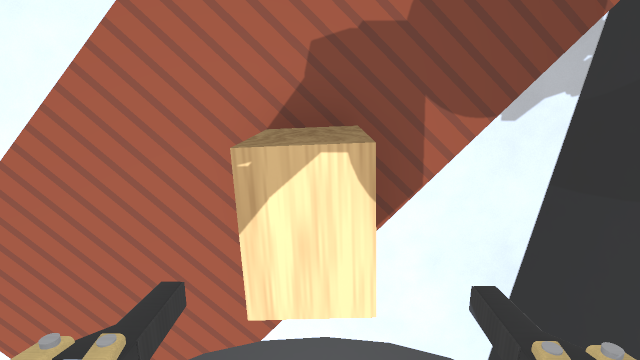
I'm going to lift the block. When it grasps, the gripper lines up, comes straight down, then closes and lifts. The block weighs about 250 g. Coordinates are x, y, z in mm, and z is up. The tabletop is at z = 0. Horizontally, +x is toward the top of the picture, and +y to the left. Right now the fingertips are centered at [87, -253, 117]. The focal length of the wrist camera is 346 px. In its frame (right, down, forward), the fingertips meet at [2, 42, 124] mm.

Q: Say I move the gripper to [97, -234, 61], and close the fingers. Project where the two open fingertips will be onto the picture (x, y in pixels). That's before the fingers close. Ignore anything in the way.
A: [190, 217] and [389, 218]

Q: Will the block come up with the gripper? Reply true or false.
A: true

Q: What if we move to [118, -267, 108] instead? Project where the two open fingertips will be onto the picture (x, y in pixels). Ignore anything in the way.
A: [224, 204] and [508, 207]

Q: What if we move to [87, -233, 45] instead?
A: [200, 223] and [382, 225]

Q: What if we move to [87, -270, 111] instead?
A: [234, 286] and [508, 289]

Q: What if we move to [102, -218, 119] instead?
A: [77, 259] and [372, 262]
